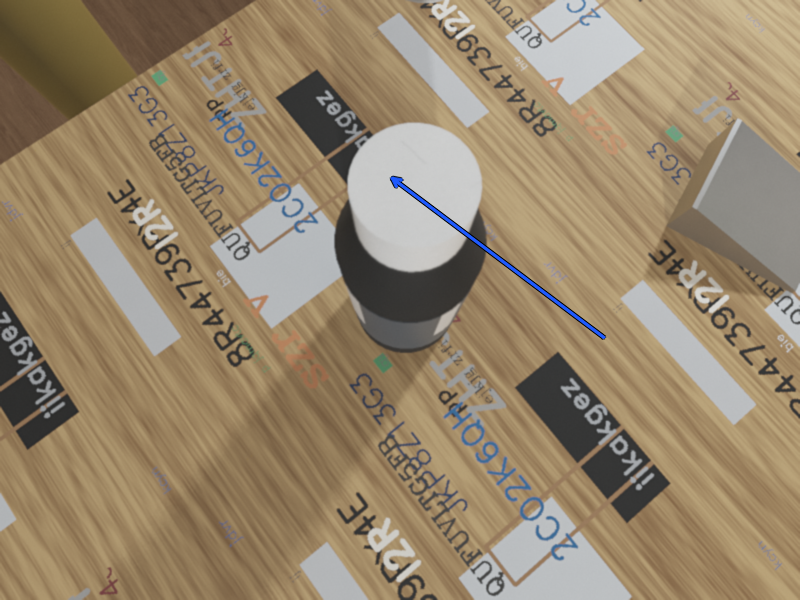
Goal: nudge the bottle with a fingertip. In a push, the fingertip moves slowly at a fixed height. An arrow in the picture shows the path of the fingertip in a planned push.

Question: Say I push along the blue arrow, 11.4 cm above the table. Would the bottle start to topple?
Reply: Yes
